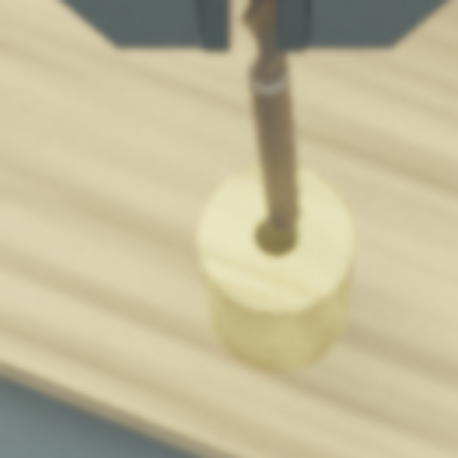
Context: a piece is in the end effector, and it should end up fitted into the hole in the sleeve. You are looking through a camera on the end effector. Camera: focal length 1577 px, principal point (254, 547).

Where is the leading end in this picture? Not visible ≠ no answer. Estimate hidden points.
(283, 214)
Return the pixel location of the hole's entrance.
(276, 235)
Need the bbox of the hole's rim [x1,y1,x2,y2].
[253, 213, 299, 257]
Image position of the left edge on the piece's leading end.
(265, 215)
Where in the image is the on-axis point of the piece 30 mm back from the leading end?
(264, 34)
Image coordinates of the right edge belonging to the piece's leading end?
(302, 213)
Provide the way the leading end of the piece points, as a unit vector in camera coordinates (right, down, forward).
[0.06, 0.19, 0.98]
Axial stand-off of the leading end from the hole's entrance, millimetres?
0.8 mm
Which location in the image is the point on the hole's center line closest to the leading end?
(276, 231)
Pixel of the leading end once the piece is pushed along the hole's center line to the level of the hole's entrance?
(284, 218)
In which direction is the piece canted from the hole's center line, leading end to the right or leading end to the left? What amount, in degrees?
Right, 2°
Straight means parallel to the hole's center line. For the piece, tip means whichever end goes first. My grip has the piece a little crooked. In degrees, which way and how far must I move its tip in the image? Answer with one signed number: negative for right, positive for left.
2°
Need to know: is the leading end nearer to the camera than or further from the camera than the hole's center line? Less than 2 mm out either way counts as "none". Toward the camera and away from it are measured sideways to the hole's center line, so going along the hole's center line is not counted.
none
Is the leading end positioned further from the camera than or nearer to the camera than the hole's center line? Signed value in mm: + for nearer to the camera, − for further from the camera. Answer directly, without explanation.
-1.5
